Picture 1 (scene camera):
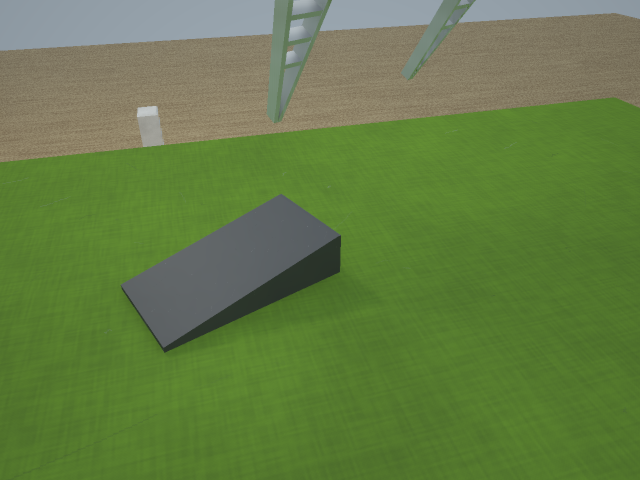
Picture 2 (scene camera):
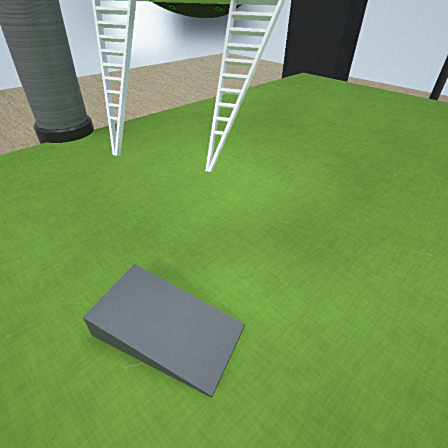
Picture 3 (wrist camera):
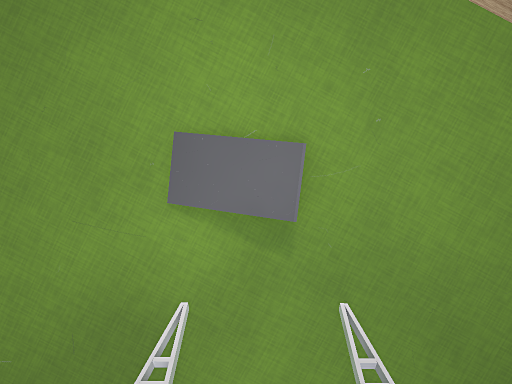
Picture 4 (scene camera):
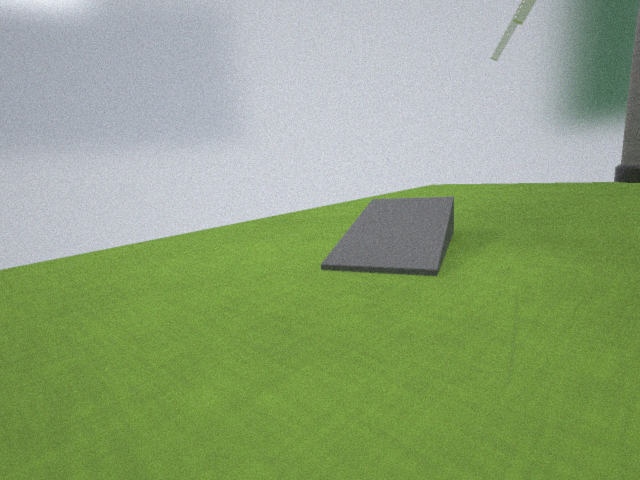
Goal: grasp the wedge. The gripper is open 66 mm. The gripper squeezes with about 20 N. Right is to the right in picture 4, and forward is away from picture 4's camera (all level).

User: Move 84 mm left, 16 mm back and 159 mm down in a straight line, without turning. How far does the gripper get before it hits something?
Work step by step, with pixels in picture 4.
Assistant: Path of the gripper's tip: [503, 43] to [364, 343]
Height above the table: 106 mm to -53 mm
After 96 mm, a finger hits the wedge at [430, 202].
Answer: About 96 mm
